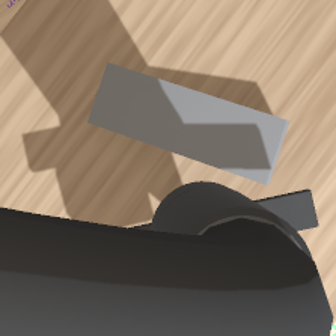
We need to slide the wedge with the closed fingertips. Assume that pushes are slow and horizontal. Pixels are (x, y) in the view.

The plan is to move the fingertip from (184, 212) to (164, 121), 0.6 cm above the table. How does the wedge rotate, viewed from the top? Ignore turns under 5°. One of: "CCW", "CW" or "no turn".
CW
